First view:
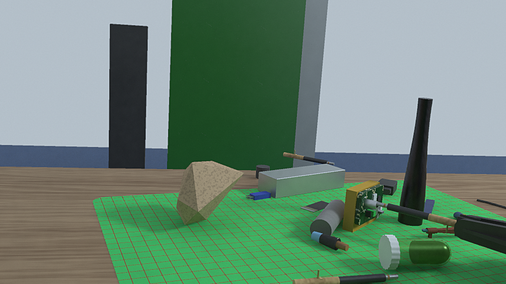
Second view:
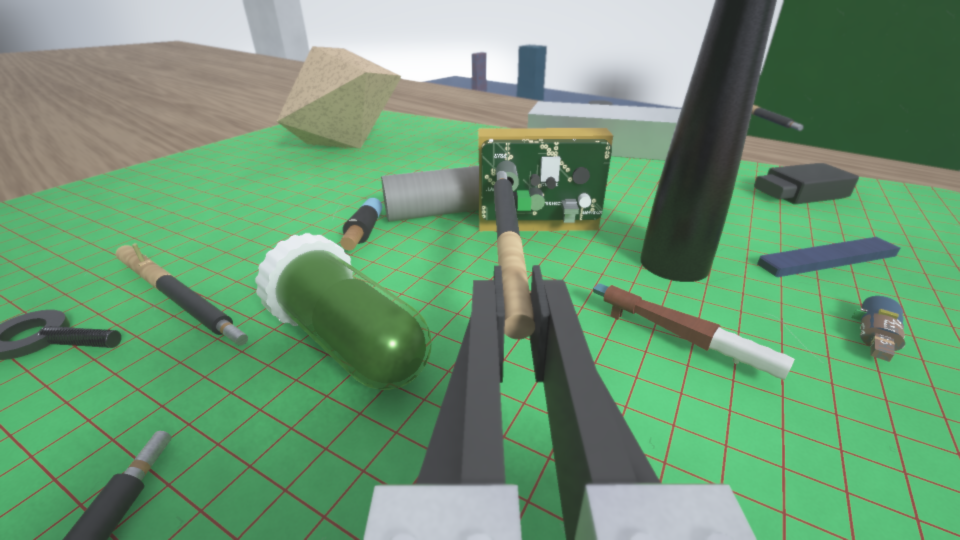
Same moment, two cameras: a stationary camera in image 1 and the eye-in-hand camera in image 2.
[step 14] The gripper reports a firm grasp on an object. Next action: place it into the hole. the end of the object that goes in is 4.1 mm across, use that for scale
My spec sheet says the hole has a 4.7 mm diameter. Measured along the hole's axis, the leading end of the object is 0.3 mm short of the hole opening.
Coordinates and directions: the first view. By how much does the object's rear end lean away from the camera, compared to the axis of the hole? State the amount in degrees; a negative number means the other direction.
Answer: 0

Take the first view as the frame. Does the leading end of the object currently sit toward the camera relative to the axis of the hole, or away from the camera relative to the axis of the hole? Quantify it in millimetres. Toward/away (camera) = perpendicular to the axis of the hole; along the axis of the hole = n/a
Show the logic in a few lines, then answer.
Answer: The first view: tip at (376, 203), hole at (377, 205)
The second view: tip at (501, 175), hole at (507, 182)
Let g be the gap along the axis, d the offset away from the first view's camera, and s the offset downward in the first view
s ≈ -2.1 mm
In the first view it looks -1.0 mm out along the axis: 0.93 g + 0.37 d = -1.0
In the second view it looks -2.1 mm across the axis (right is positive): 0.89 d - 0.46 s = -2.1
Solving: g = 0.3 mm, d = -3.4 mm
Answer: toward, 3.4 mm

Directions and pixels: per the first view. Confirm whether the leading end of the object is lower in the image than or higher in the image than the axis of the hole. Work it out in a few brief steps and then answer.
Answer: Tip at (376, 203), hole at (377, 205)
Gap along the axis ≈ 0.3 mm
Pushed straight in, it lands at (376, 203)
Its miss has a component of 2.0 px up in the image
Scale that way ≈ 0.95 px/mm
Offset = 2.0 / 0.95 = 2.1 mm
Answer: higher

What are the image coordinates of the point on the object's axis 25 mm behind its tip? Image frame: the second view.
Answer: (504, 200)

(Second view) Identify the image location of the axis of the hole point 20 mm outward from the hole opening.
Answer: (510, 202)

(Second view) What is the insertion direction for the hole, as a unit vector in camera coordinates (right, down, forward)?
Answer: [0.00, -0.54, 0.84]

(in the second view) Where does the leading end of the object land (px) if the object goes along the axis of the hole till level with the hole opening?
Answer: (501, 175)

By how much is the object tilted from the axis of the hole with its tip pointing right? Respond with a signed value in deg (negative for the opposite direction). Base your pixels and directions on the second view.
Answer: 0
